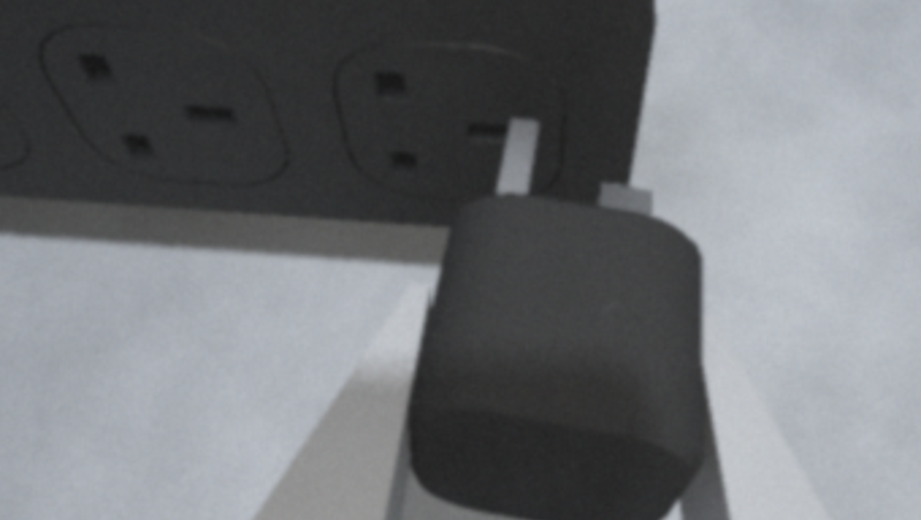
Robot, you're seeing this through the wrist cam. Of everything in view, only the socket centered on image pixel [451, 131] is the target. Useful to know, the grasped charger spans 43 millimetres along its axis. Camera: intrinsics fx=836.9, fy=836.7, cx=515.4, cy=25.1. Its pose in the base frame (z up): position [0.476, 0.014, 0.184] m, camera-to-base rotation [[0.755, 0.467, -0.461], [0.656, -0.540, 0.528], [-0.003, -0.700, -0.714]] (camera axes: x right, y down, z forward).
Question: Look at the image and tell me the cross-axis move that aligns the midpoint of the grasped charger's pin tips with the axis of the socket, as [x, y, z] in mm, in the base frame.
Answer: [-17.9, -13.2, -5.7]

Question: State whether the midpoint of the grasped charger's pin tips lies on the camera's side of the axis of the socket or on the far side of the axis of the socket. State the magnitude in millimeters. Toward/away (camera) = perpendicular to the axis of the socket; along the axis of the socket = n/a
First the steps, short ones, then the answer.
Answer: Leading end at (578, 183), socket at (451, 131)
Gap along the axis ≈ 13.0 mm
Pushed straight in, it lands at (580, 118)
Its miss has a component of 25.6 px towards the camera
Scale that way ≈ 3.57 px/mm
Offset = 25.6 / 3.57 = 7.2 mm
Answer: 7.2 mm to the camera's side

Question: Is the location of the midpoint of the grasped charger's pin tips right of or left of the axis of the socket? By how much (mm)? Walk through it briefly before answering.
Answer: Leading end at (578, 183), socket at (451, 131)
Gap along the axis ≈ 13.0 mm
Pushed straight in, it lands at (580, 118)
Its miss has a component of 127.1 px right
Scale that way ≈ 5.82 px/mm
Offset = 127.1 / 5.82 = 21.8 mm
Answer: 21.8 mm right

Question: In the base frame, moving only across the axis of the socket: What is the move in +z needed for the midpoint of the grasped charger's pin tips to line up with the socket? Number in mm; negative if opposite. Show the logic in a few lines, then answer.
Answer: Move right ≈ -21.8 mm, along [0.80, 0.59, -0.07]
Move away from the camera ≈ 7.2 mm, along [-0.05, -0.04, -1.00]
z: -21.8 × -0.07 + 7.2 × -1.0 = -5.7 mm
Answer: -5.7

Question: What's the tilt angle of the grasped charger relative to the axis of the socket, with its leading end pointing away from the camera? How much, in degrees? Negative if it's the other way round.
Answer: +1

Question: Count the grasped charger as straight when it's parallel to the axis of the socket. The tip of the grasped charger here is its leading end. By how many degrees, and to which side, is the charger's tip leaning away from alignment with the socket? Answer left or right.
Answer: 4 degrees, right

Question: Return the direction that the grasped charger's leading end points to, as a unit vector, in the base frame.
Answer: [-0.53, 0.84, -0.02]

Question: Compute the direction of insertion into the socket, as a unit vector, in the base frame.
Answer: [-0.59, 0.81, 0.00]

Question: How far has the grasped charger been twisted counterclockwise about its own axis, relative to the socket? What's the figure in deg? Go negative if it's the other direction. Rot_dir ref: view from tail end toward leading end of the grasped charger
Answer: -4

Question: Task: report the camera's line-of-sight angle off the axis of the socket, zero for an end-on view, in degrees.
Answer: 53

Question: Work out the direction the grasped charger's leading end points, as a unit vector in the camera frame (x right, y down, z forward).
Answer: [0.15, -0.69, 0.71]
